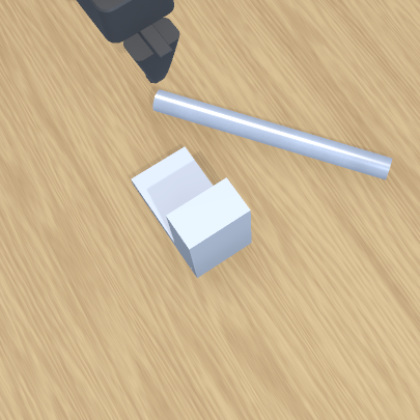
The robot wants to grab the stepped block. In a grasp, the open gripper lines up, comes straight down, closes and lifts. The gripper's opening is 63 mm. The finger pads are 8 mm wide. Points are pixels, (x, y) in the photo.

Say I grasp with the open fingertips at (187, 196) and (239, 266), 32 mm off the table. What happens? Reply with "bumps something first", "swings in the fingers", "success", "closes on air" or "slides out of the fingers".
success
